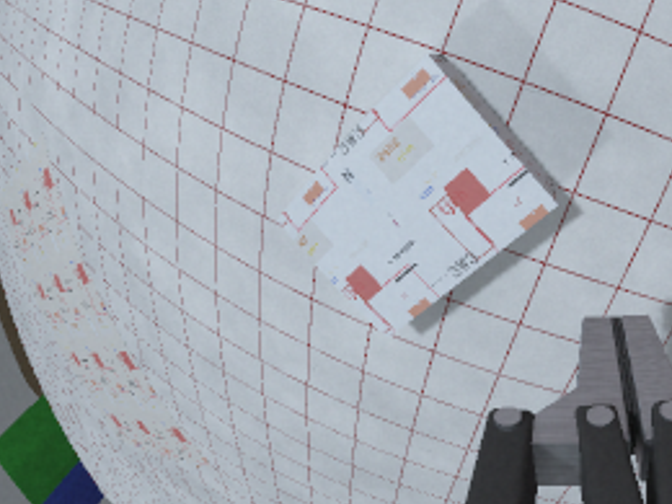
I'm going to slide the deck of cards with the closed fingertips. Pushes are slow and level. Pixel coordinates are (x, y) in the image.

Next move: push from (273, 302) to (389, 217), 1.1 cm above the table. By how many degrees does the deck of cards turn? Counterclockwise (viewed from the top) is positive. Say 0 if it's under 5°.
0
